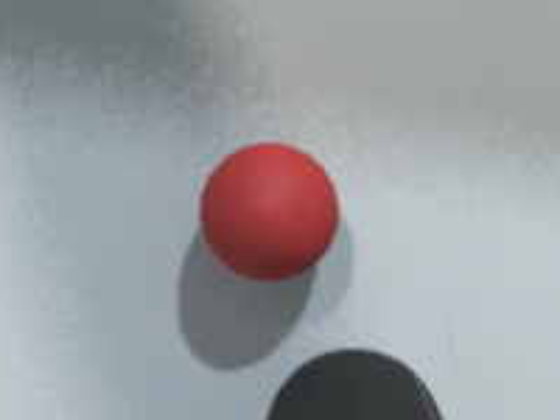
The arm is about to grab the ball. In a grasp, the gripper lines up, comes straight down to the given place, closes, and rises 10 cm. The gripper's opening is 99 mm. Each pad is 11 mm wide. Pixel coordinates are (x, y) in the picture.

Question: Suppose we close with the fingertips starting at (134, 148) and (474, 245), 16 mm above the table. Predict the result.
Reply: It's held firmly, and lifts cleanly.
